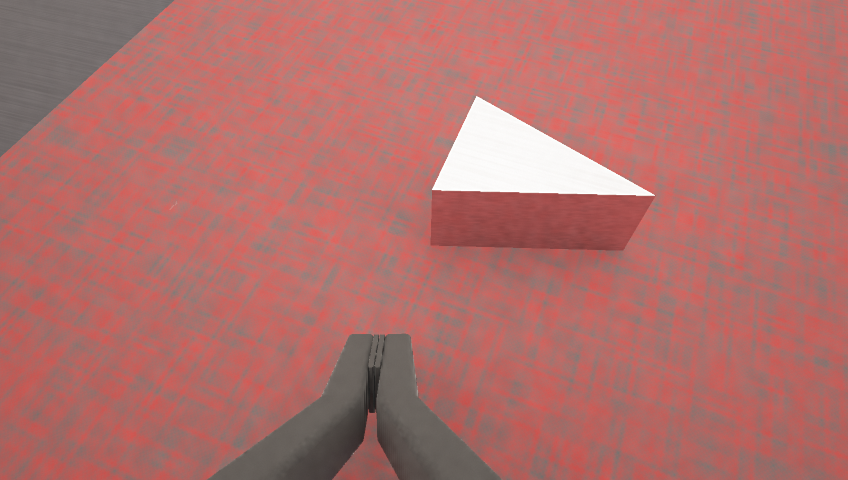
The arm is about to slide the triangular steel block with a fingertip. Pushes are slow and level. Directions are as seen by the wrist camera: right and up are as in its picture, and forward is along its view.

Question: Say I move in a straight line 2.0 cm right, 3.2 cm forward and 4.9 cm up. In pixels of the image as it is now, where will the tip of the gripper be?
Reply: (452, 173)

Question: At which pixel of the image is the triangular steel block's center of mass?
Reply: (512, 188)

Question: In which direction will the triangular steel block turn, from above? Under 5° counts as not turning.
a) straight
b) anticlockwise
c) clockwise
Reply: c
